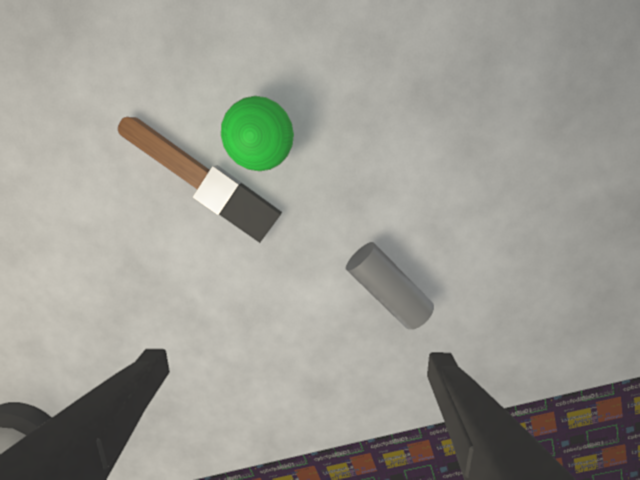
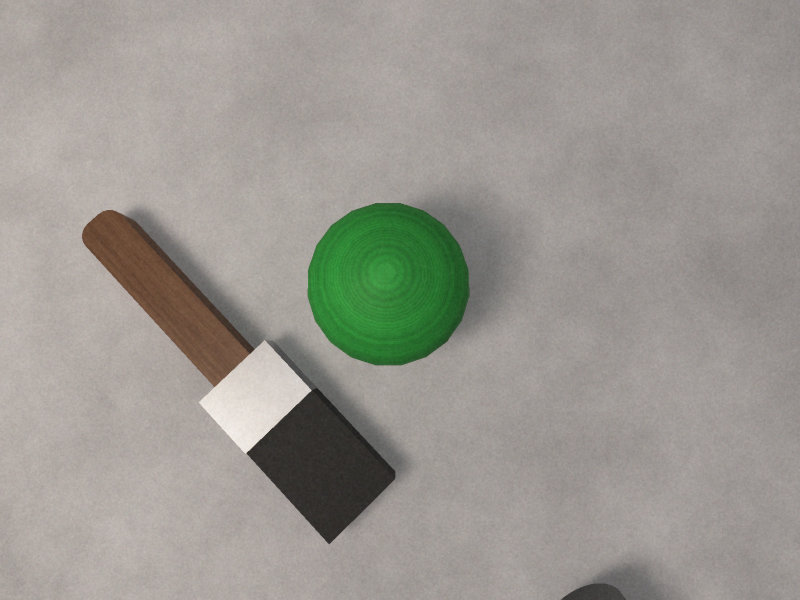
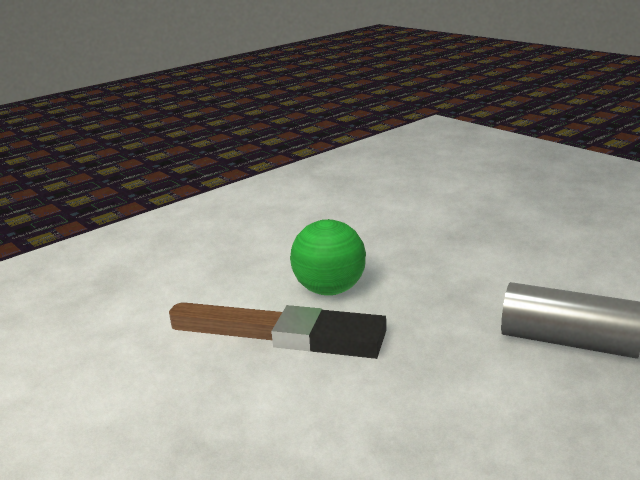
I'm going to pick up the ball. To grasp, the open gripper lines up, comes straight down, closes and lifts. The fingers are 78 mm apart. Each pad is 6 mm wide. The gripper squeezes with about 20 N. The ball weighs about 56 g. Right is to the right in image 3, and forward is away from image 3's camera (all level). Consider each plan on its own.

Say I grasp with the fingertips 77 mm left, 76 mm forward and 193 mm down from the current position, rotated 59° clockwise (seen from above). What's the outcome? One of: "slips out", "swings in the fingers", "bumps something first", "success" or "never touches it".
bumps something first

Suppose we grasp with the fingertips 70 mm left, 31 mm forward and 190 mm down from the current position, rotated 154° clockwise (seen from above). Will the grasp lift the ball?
Yes.

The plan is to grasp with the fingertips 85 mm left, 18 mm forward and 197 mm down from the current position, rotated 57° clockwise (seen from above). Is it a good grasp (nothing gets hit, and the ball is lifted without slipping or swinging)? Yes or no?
No

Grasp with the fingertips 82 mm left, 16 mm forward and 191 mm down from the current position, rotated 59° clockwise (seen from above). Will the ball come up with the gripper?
No.
